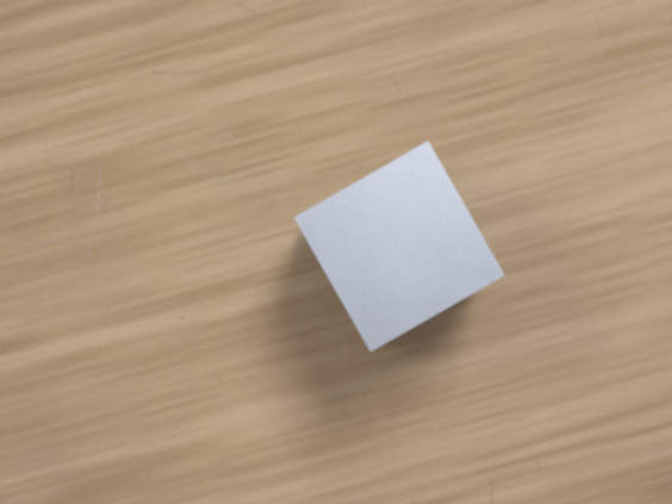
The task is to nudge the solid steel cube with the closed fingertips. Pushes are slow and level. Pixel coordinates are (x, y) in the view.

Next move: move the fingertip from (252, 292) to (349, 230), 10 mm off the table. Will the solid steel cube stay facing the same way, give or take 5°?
No
